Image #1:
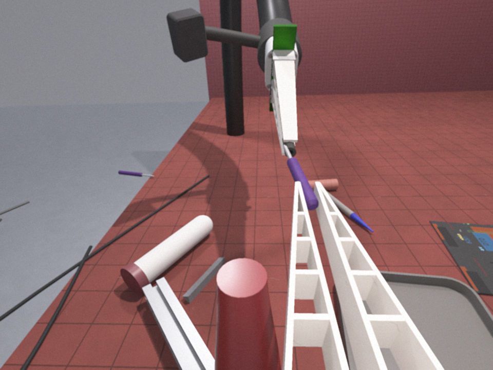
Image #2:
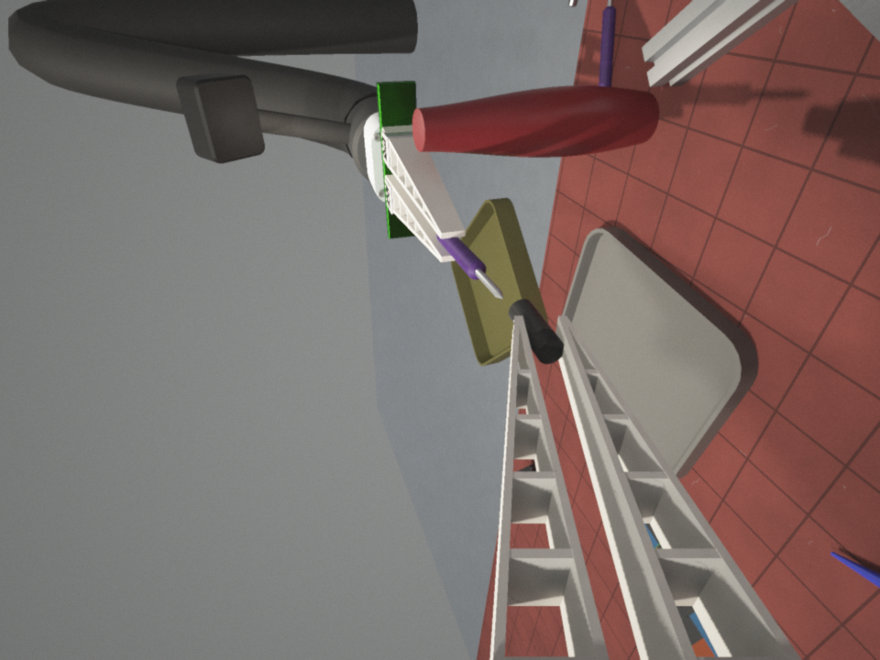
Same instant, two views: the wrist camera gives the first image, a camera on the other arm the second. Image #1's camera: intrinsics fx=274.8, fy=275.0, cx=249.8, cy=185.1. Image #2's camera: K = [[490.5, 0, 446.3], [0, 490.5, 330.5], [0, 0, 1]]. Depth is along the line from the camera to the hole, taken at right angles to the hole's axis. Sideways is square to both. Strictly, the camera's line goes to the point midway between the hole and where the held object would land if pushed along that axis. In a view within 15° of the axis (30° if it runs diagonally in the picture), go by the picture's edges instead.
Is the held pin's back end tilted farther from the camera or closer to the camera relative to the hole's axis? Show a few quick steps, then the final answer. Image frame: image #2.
Tip at [502, 298]
50 mm back along its center line: [458, 250]
If it were straight, that would be at [459, 236]
The difference has a component of 10.7 px farther from the camera
At about 2.14 px/mm, that's 10.7 / 2.14 = 5.0 mm
Its back end leans asin(5.0 / 50) = 6° that way, so its tip points closer to the camera
Answer: Farther
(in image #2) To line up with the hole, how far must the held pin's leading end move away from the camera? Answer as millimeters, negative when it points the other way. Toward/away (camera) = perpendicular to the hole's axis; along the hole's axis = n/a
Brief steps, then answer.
Image #2: tip at [502, 298], hole at [520, 309]
Image #1: tip at [284, 144], hole at [290, 152]
Let g be the gap along the axis, d the offset away from image #2's camera, and s the offset to the right in image #2
s ≈ -2.5 mm
In image #2 it looks 6.3 mm out along the axis: 0.65 g - 0.76 d - 0.01 s = 6.3
In image #1 it looks -6.7 mm out along the axis: 0.48 g + 0.66 d + 0.58 s = -6.7
Solving: g = 0.2 mm, d = -8.1 mm
Answer: 8.1
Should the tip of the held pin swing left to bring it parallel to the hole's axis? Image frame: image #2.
Yes
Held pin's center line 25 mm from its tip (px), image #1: [291, 161]
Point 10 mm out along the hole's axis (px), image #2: [509, 294]
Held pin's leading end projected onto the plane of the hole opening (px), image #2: [503, 298]
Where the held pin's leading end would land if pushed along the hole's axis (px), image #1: [283, 144]
